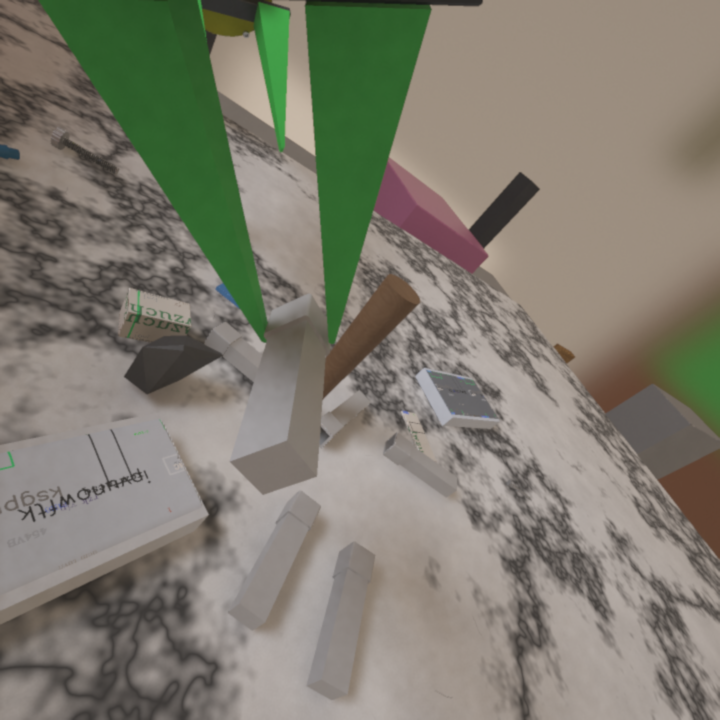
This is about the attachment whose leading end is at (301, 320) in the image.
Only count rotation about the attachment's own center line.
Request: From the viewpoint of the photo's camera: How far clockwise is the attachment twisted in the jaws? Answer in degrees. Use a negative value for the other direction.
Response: -26.4

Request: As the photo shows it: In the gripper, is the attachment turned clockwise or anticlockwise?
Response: Anticlockwise
